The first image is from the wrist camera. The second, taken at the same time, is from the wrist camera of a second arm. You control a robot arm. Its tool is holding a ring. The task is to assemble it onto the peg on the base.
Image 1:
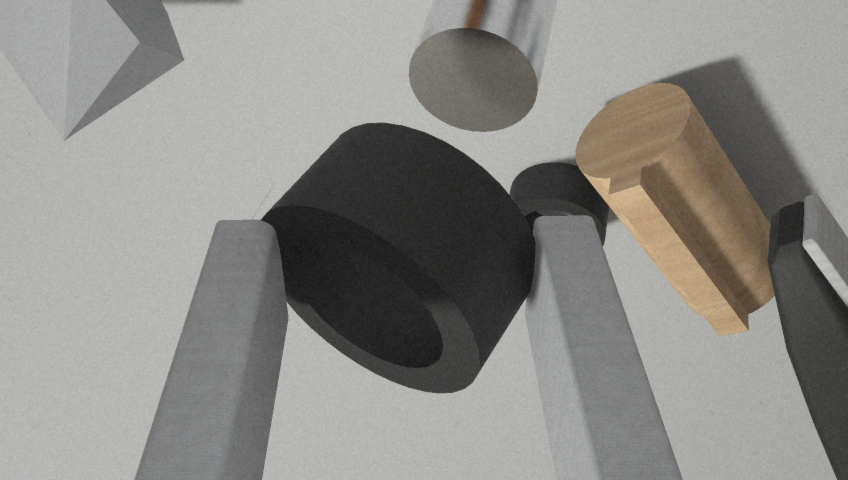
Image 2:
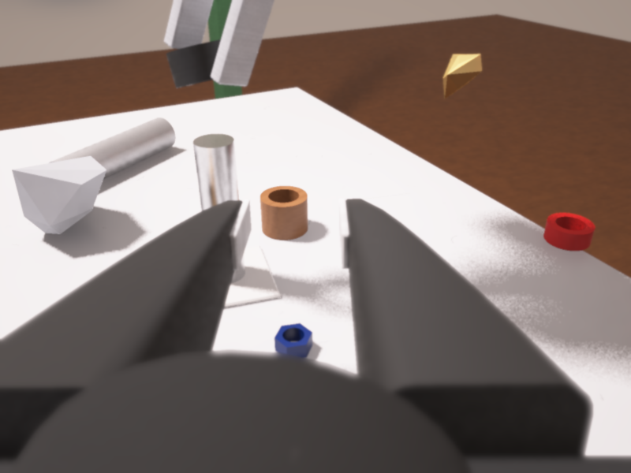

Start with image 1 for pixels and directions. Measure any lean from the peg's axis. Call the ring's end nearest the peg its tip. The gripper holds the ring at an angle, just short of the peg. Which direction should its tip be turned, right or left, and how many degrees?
Left, 18 degrees
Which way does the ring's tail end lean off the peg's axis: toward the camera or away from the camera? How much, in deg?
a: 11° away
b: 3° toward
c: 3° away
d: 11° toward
c
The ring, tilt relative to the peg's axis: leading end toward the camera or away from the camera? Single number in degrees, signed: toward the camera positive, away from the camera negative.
+3
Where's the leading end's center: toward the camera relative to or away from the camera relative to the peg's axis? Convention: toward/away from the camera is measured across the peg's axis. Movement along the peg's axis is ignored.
Toward
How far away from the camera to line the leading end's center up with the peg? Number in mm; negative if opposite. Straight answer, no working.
+1.0
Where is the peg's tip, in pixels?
(472, 83)
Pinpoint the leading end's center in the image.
(429, 220)
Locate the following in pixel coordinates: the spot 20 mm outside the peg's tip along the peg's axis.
(437, 201)
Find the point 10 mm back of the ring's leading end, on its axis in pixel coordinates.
(377, 287)
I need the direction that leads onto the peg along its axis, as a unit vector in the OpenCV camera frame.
[0.22, -0.76, 0.61]
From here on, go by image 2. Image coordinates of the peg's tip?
(213, 140)
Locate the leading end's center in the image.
(209, 80)
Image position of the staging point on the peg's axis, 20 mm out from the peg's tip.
(208, 90)
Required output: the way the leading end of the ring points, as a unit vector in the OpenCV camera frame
[0.22, 0.93, 0.29]
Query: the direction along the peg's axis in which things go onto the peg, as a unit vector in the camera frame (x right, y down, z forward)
[0.01, 0.86, 0.51]
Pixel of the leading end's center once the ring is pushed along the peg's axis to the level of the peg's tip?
(215, 139)
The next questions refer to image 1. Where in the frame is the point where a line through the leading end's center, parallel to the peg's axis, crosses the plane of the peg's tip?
(472, 76)
